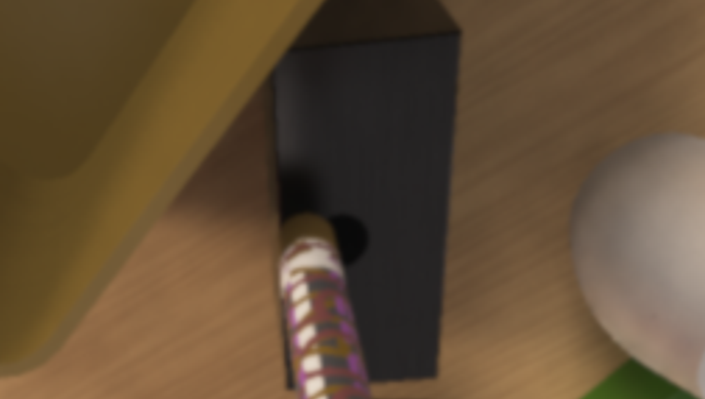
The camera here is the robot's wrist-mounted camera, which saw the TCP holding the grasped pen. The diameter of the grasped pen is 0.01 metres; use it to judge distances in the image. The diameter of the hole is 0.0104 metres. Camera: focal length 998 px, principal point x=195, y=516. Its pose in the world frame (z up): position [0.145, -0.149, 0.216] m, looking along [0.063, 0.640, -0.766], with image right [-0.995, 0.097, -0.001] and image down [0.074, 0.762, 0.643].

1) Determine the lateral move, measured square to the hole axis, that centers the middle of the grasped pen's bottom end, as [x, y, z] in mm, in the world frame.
[-6.9, 4.1, 0.0]
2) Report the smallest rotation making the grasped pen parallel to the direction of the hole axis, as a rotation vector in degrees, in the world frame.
[0, 0, 0]
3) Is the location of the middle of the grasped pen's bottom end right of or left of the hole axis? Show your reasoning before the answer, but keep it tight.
Leading end at x=304, y=238, hole at x=340, y=241
Gap along the axis ≈ 6.5 mm
Pushed straight in, it lands at x=301, y=223
Its miss has a component of 33.8 px left
Scale that way ≈ 5.63 px/mm
Offset = 33.8 / 5.63 = 6.0 mm
Final answer: left
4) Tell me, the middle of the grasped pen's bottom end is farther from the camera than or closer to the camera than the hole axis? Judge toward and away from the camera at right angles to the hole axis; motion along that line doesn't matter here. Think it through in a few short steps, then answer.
Leading end at x=304, y=238, hole at x=340, y=241
Gap along the axis ≈ 6.5 mm
Pushed straight in, it lands at x=301, y=223
Its miss has a component of 27.8 px closer to the camera
Scale that way ≈ 5.16 px/mm
Offset = 27.8 / 5.16 = 5.4 mm
Final answer: closer
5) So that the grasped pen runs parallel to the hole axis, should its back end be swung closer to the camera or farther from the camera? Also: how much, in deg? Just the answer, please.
0°
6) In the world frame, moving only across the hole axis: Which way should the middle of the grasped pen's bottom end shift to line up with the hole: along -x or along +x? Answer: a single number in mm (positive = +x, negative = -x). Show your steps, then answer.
Move right ≈ 6.0 mm, along [-0.98, -0.19, 0.00]
Move farther from the camera ≈ 5.4 mm, along [-0.19, 0.98, 0.00]
x: 6.0 × -0.98 + 5.4 × -0.19 = -6.9 mm
Final answer: -6.9
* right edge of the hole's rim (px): x=368, y=233
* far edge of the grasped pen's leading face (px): x=309, y=259
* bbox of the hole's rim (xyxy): [311, 213, 368, 267]
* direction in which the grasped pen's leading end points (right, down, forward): [0.00, -0.65, 0.76]
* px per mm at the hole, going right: 5.6
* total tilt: 1°
